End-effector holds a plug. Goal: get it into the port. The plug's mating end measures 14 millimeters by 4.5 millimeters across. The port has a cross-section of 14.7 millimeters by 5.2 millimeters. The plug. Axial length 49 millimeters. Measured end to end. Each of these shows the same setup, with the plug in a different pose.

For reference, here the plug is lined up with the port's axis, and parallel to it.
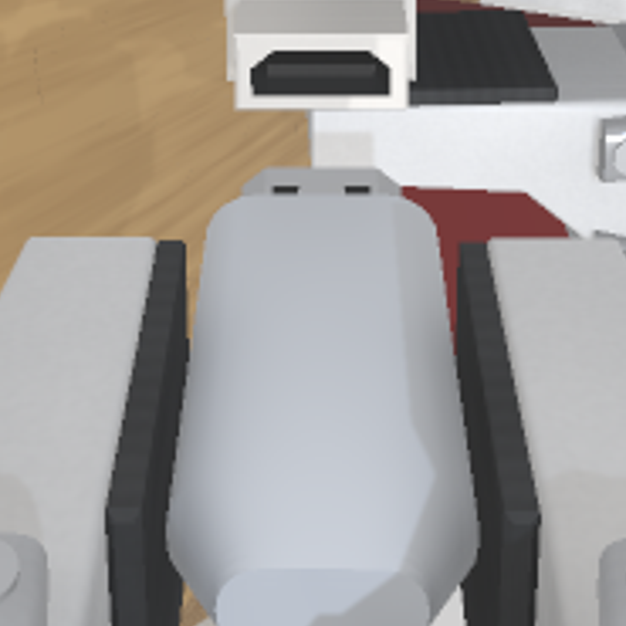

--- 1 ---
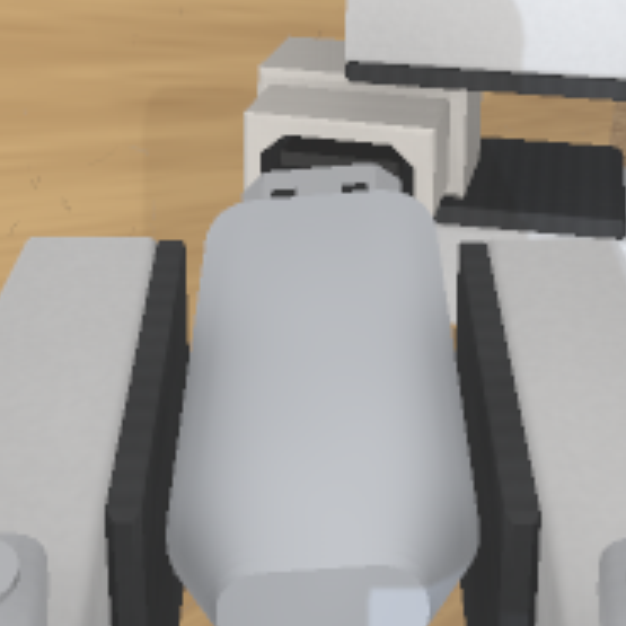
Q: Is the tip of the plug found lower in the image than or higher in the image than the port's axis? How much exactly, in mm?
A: 0.0 mm
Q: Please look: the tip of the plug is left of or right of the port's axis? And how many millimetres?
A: 0.0 mm
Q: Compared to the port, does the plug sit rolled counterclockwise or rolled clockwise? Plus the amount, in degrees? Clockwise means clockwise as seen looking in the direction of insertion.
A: Counterclockwise, 5 deg
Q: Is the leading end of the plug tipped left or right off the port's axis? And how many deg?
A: Left, 13 deg
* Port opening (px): [336, 166]
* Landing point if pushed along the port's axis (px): [336, 166]

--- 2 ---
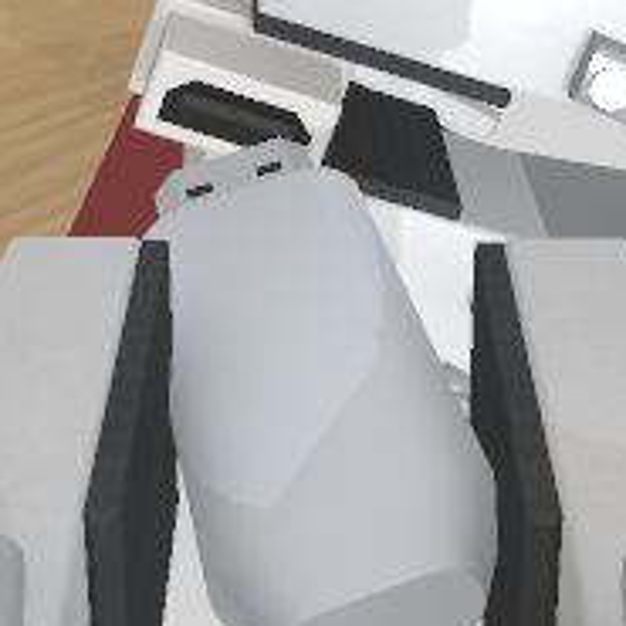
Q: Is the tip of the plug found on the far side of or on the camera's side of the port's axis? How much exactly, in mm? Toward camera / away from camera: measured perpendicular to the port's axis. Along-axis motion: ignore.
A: Camera's side, 0.1 mm
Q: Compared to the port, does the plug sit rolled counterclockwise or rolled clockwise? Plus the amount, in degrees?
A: Counterclockwise, 33 deg
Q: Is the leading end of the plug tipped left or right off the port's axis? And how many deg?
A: Left, 14 deg
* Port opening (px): [237, 119]
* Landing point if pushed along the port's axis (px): [237, 118]

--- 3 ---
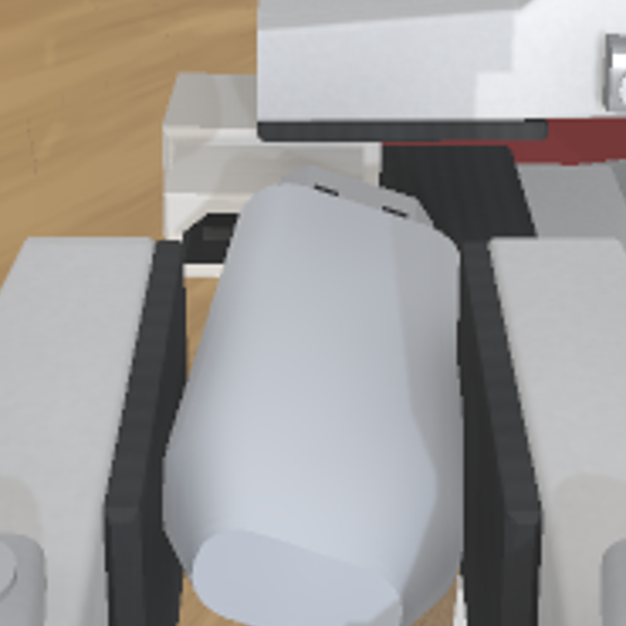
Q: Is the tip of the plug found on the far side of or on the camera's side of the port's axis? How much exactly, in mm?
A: Camera's side, 5.0 mm
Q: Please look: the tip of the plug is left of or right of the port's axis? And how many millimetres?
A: Right, 8.0 mm
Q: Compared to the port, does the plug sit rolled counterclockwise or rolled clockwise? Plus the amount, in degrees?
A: Clockwise, 16 deg
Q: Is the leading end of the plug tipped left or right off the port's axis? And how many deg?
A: Right, 4 deg
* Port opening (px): [263, 239]
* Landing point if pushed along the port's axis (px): [356, 198]

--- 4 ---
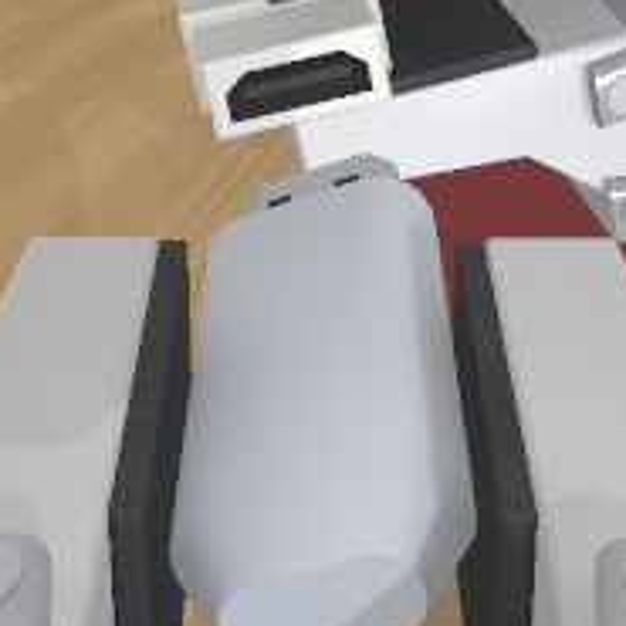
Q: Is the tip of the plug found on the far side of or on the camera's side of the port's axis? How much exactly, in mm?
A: Far side, 2.0 mm
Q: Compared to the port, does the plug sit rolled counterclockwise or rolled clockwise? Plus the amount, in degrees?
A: Counterclockwise, 8 deg
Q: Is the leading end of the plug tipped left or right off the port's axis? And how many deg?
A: Right, 7 deg
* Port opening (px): [297, 84]
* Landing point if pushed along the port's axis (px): [298, 102]

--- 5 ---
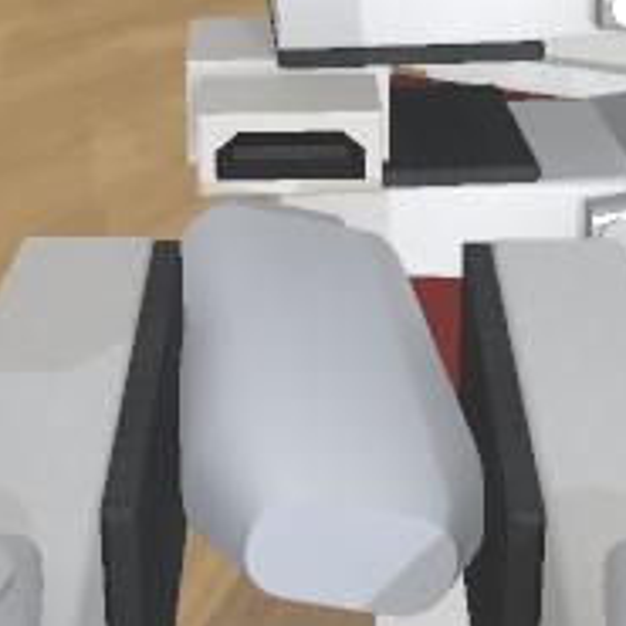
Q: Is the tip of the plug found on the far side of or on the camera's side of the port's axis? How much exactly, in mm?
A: Far side, 1.1 mm
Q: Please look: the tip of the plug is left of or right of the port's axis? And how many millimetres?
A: Left, 1.2 mm
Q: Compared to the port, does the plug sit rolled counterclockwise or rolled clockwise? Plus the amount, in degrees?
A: Clockwise, 15 deg
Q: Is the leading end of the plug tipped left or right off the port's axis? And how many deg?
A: Left, 4 deg
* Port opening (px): [290, 155]
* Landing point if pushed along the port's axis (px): [278, 166]
